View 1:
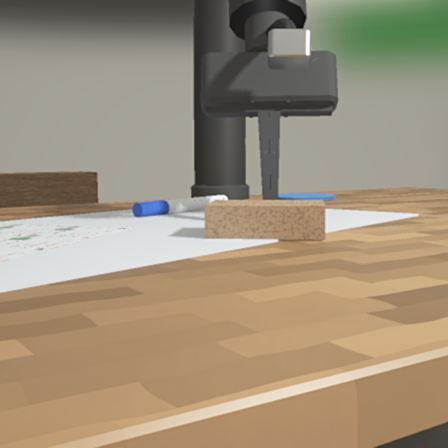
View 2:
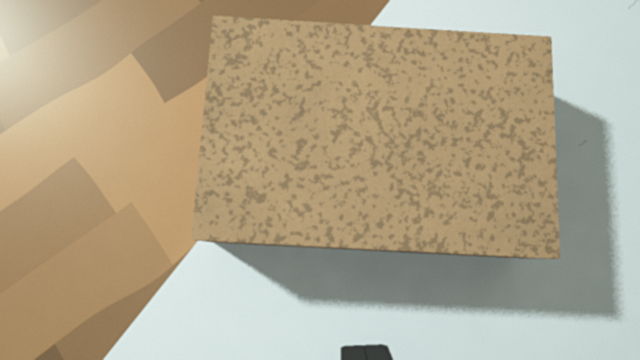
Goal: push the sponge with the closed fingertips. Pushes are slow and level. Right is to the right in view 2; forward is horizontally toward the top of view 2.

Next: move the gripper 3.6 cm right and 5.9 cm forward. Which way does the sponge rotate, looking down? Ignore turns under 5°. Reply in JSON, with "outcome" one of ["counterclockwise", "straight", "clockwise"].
{"outcome": "counterclockwise"}
